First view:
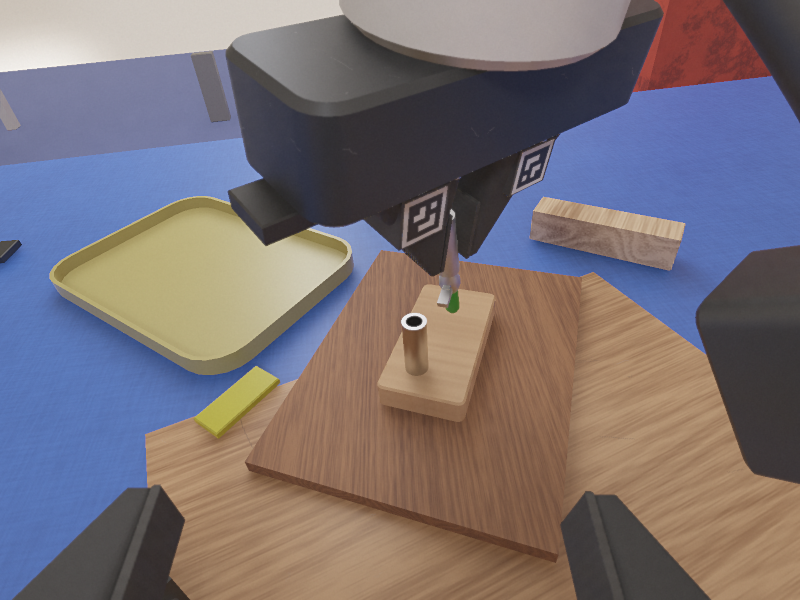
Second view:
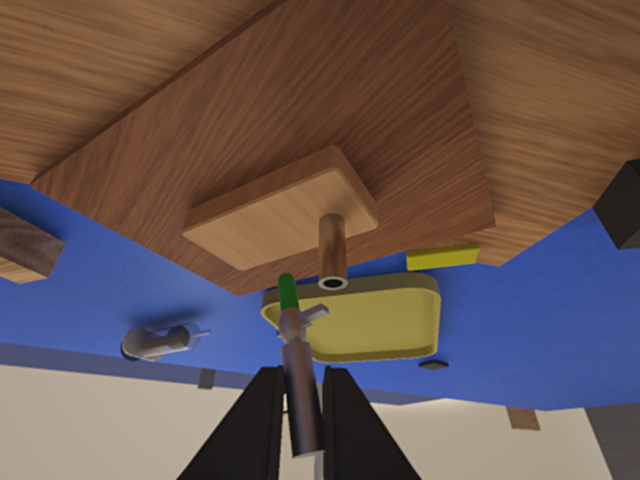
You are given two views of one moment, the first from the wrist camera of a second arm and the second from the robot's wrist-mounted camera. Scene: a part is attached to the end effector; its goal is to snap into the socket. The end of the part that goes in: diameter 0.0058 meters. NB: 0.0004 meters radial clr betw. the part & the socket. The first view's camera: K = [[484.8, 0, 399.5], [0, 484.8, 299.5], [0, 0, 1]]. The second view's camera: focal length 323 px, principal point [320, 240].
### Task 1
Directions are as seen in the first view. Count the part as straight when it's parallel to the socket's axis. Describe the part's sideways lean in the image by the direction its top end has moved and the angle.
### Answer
Left, 5°

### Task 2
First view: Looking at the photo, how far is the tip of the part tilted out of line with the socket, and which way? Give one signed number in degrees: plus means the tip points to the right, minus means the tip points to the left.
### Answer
5°

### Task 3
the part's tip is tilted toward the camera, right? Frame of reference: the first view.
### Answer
no

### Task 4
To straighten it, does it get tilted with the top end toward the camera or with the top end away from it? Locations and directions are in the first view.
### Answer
Top away

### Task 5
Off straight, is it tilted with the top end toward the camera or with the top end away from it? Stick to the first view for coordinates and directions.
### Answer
Top toward

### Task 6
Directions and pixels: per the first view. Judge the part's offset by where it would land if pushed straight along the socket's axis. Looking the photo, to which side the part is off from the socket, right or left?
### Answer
Right

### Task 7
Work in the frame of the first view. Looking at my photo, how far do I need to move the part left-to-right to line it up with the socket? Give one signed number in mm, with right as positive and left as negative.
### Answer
-16 mm

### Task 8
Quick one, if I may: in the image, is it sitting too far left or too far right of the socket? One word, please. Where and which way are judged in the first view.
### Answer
right

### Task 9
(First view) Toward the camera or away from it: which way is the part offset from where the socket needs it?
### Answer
Away

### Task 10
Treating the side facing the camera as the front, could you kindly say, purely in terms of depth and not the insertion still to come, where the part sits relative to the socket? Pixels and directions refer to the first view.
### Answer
Behind it

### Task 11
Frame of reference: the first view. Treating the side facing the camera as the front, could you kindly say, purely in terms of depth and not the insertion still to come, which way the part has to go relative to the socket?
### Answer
Toward the front
